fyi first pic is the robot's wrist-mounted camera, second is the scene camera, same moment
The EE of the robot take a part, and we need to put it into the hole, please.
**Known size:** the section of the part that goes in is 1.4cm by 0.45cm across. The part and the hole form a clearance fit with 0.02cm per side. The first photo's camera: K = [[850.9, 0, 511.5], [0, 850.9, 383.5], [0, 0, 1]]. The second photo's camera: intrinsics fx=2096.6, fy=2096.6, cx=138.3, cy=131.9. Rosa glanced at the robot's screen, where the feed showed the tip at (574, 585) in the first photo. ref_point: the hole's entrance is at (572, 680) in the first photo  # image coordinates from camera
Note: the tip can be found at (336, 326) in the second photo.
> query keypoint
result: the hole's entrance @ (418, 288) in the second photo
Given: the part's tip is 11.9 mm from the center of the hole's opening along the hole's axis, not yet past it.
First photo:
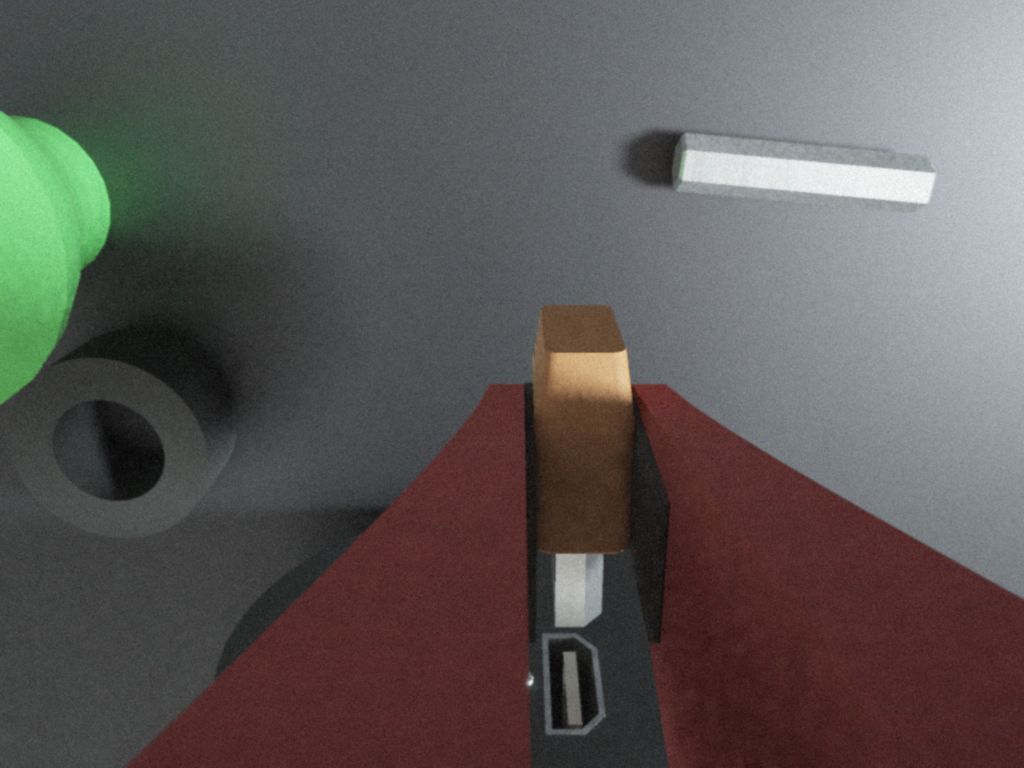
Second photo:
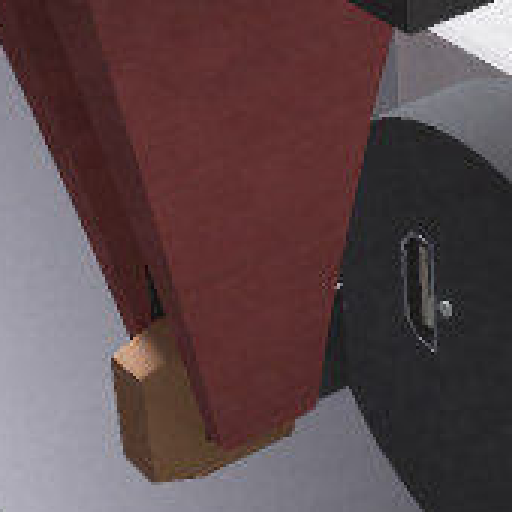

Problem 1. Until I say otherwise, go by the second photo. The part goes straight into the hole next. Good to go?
Yes. It's lined up and straight, so slide it straight in.

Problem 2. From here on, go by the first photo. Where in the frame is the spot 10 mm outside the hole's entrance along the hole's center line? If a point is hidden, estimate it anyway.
(574, 601)

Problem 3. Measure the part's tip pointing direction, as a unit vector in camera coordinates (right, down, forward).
[0.01, 0.93, 0.36]

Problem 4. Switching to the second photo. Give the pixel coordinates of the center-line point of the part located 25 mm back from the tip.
(152, 412)

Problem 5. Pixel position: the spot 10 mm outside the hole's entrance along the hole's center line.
(349, 320)

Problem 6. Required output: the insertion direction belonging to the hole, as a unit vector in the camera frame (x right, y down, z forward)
[0.85, -0.34, 0.40]

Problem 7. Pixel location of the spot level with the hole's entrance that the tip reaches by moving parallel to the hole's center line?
(418, 288)

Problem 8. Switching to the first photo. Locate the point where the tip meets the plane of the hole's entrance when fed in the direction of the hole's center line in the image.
(572, 680)

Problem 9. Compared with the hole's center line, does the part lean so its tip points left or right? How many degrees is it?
0°

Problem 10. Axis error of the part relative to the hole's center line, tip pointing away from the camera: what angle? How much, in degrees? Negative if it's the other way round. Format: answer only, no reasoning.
0
